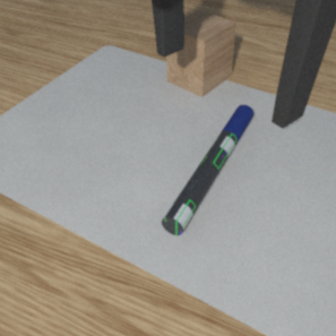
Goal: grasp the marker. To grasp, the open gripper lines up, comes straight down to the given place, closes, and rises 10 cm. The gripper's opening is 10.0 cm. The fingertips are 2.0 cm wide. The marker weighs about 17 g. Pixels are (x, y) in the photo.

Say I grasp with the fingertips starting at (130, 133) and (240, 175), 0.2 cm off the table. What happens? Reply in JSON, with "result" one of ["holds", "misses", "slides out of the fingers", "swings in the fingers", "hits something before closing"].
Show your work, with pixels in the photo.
Way in: clear.
The fingers overlap it by 1.4 cm from their tips.
Width at the pads: 1.5 cm
Once gripped, the pads press on it head-on.
Weight: about 17 g
Center of mass: (214, 161), 0.2 cm horizontally from the middle of where it's gripped
The pads can hold that.
Answer: {"result": "holds"}
